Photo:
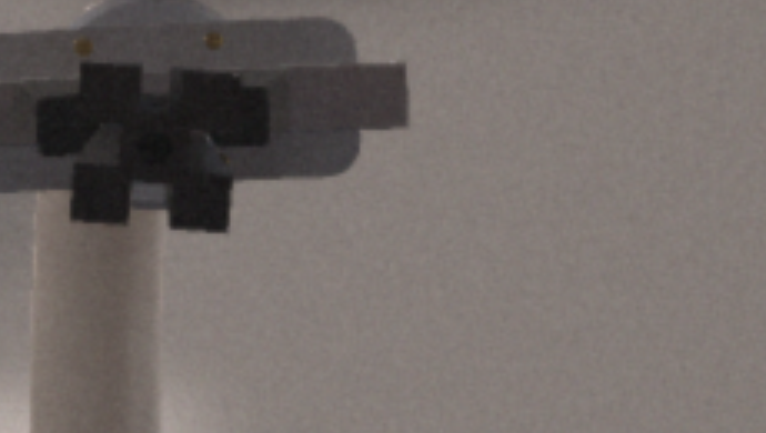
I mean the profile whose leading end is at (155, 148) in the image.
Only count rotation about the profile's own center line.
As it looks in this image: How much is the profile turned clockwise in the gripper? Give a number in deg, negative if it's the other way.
7.6

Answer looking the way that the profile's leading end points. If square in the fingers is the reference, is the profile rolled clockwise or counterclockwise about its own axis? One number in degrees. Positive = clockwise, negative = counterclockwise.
-7.6

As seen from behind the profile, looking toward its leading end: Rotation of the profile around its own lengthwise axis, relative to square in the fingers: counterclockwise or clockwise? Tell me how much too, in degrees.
7.6° counterclockwise

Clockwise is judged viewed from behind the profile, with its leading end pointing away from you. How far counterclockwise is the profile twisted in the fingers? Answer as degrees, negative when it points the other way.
7.6
